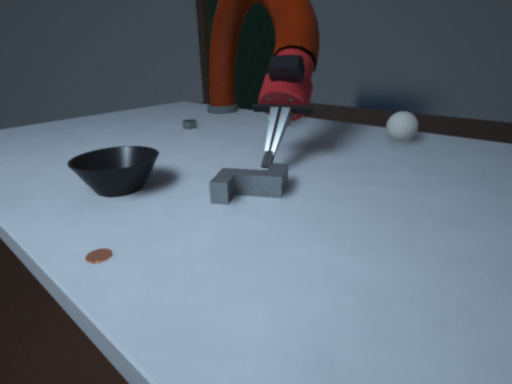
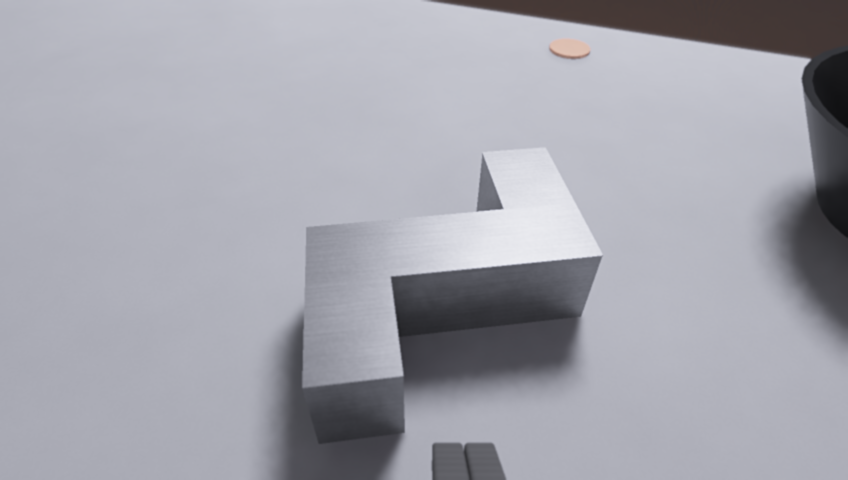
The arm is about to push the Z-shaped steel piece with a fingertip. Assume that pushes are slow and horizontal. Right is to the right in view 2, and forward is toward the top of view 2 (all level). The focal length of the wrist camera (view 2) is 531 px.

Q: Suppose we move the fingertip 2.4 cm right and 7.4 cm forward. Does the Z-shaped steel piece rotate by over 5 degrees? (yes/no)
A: yes

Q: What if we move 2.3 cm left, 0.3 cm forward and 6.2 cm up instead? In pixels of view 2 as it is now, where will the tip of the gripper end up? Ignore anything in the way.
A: (337, 259)
